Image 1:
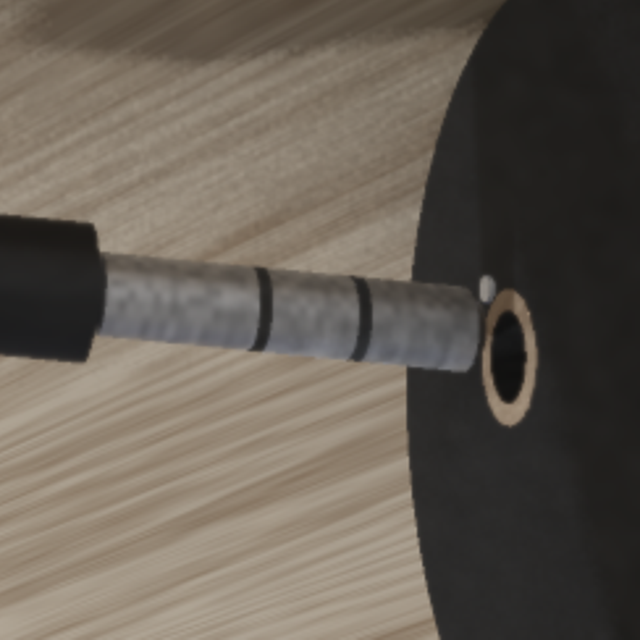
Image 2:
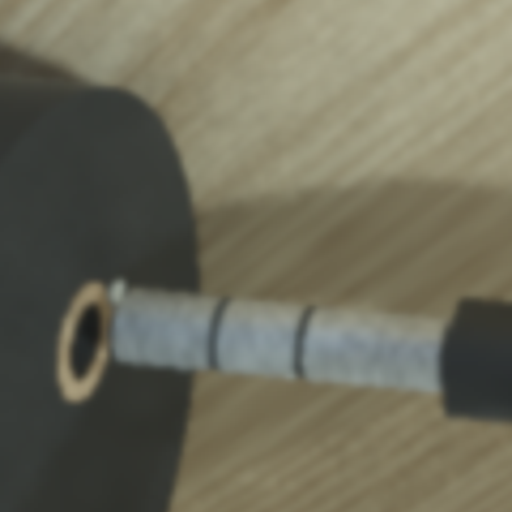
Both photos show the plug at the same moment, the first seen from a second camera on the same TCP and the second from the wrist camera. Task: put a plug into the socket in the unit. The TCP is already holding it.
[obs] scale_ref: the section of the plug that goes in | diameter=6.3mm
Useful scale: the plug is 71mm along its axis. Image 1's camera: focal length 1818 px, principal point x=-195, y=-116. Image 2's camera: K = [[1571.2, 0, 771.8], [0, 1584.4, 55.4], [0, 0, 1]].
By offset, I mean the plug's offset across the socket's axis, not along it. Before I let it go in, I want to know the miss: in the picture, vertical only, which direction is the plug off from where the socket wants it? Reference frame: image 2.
Up
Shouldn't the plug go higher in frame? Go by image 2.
No
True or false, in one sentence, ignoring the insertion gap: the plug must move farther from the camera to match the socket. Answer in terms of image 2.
False, it must not move farther from the camera.
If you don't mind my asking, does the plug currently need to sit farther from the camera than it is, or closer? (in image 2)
closer
